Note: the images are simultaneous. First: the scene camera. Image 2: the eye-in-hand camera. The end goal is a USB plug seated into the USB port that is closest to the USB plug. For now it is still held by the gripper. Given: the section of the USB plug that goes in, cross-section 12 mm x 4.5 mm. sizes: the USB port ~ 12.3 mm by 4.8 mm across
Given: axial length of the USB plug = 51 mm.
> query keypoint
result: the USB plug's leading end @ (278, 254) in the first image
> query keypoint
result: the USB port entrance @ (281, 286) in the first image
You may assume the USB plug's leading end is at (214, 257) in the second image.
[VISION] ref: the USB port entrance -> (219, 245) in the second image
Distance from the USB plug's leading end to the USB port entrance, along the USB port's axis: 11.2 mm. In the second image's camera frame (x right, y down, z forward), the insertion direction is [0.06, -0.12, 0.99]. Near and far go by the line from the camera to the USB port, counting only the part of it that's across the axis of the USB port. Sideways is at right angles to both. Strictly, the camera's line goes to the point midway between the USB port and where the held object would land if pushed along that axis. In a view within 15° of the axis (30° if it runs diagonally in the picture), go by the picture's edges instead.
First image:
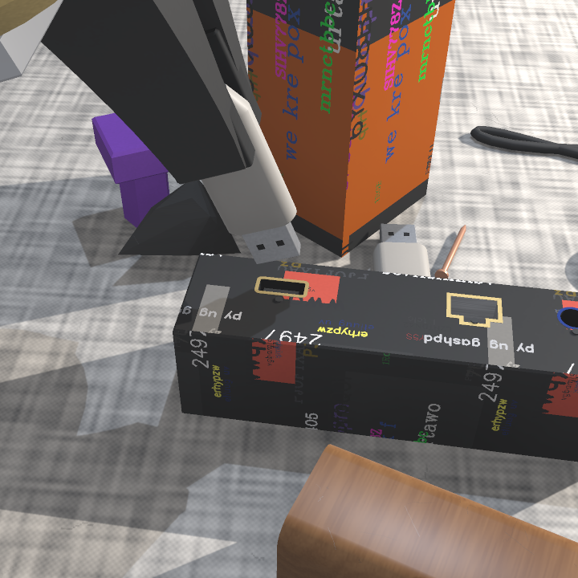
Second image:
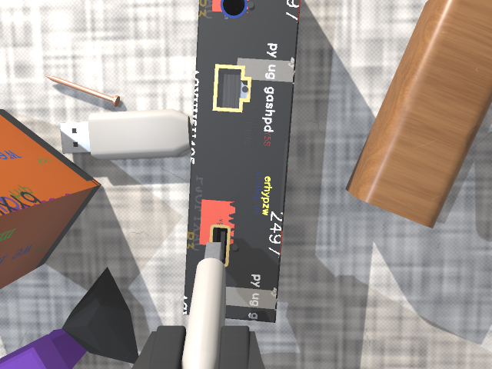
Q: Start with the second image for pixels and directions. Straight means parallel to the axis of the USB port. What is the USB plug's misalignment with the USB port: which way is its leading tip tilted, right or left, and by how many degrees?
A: Left, 12 degrees
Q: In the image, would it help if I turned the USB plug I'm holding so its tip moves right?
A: Yes
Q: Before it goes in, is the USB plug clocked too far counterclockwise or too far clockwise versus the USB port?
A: counterclockwise
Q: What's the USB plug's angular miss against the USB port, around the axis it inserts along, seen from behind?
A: 3 degrees counterclockwise
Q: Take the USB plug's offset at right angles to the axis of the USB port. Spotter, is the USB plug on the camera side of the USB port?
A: No
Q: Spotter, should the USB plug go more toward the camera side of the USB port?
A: Yes
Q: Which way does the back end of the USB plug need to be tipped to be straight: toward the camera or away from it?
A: The back end needs to be tipped toward the camera.
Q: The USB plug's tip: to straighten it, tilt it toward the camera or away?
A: Away, by 17°.
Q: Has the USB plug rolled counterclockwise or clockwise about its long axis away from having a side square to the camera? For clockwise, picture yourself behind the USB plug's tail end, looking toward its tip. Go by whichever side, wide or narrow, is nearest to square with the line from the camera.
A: counterclockwise
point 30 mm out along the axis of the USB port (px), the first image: (282, 196)
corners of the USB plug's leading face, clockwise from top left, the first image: (258, 253), (301, 244), (300, 256), (256, 265)
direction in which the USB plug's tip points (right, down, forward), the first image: [0.33, 0.67, 0.66]
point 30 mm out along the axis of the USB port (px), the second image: (205, 275)
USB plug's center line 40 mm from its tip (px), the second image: (203, 364)
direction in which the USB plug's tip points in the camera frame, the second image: [0.00, -0.45, 0.89]
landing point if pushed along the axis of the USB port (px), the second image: (219, 248)
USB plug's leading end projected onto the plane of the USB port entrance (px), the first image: (278, 286)
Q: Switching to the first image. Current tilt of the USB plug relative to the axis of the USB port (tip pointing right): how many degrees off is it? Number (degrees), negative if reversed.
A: +20
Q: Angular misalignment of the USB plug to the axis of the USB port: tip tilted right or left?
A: right
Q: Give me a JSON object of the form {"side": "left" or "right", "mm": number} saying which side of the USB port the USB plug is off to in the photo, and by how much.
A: {"side": "left", "mm": 1}
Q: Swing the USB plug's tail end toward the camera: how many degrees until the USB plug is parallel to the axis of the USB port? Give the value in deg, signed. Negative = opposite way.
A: -2
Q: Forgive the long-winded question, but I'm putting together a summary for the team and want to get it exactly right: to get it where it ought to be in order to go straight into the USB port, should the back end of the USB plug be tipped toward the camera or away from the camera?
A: Away
